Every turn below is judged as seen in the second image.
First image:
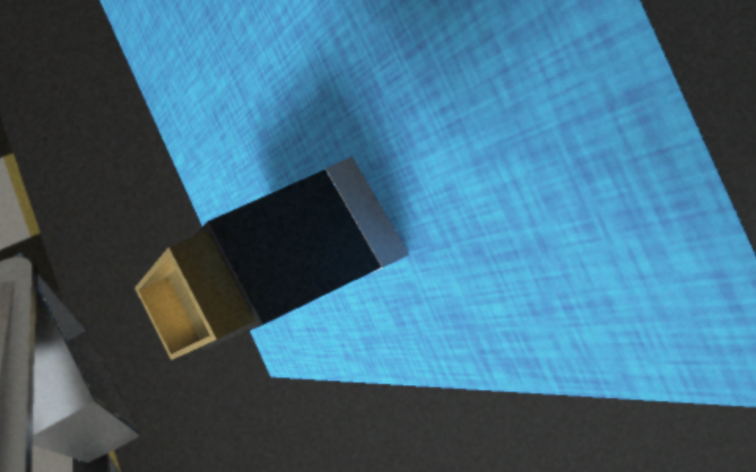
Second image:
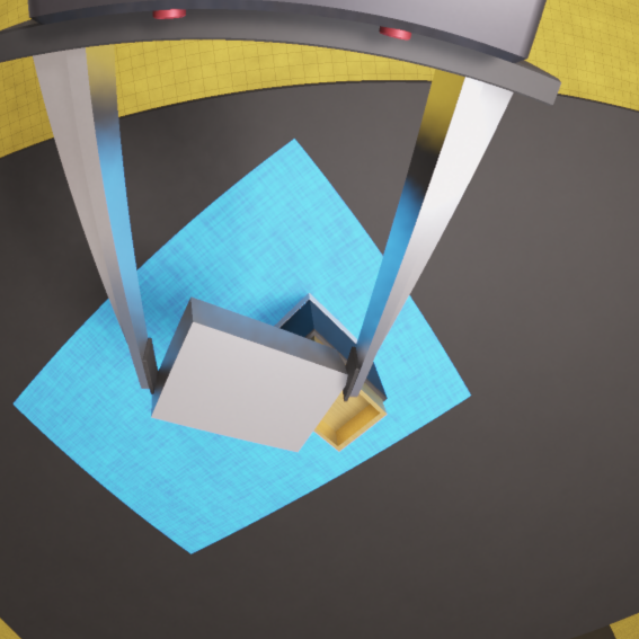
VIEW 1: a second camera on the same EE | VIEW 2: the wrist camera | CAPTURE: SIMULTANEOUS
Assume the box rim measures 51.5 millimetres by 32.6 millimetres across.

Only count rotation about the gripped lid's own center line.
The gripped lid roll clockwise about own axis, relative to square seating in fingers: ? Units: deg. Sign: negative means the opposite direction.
24

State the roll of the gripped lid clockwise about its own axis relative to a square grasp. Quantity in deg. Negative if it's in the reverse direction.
24
